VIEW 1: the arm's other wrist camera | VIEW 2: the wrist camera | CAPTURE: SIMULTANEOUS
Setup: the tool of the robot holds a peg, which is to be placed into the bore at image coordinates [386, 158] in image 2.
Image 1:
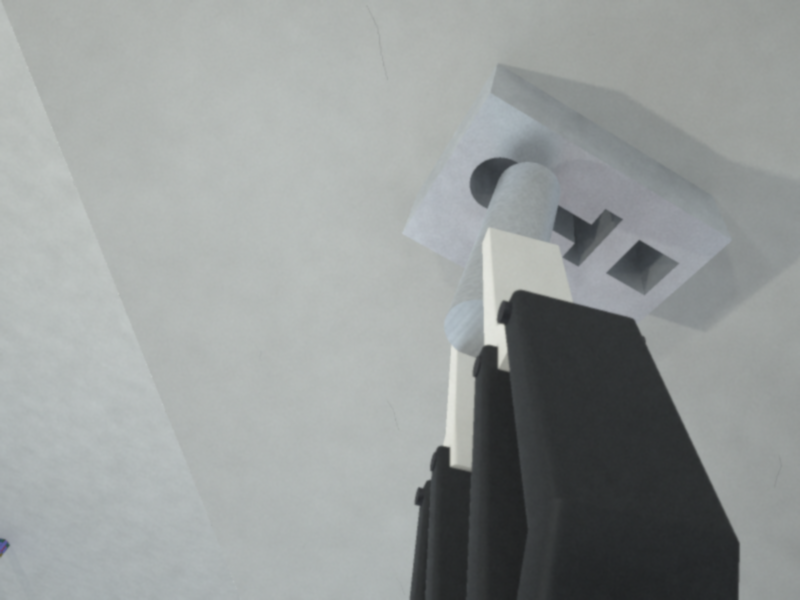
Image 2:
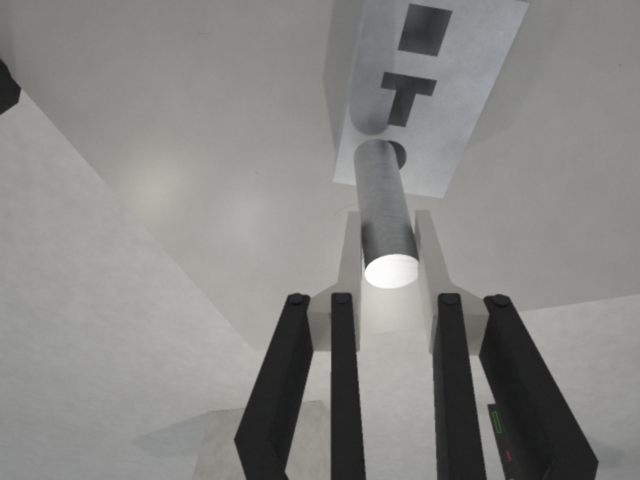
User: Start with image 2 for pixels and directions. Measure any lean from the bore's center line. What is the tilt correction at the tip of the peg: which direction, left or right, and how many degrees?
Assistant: Right, 3°

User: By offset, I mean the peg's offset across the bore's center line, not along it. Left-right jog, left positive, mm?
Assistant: -6.9 mm

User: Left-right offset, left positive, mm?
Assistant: 6.9 mm

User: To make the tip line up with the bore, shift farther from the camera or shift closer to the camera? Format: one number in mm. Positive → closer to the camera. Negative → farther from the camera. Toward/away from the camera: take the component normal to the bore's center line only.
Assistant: -10.0

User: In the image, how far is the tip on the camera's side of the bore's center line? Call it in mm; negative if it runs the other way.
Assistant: 10.0

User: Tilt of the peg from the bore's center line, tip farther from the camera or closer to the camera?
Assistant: closer

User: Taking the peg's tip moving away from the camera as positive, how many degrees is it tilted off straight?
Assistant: -6°
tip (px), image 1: (528, 191)
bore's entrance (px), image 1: (499, 185)
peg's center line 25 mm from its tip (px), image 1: (517, 227)
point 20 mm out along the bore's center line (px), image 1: (495, 210)
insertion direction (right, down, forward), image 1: [0.20, -0.61, 0.77]
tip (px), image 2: (374, 156)
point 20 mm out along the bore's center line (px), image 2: (388, 177)
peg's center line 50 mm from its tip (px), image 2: (384, 222)
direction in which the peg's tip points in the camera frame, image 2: [-0.01, -0.75, 0.66]
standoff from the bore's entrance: 13.2 mm
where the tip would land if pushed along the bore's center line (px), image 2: (373, 144)
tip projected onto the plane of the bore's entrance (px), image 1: (529, 175)

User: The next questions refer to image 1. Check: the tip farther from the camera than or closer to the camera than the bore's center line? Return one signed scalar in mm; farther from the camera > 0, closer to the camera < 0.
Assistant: -5.2
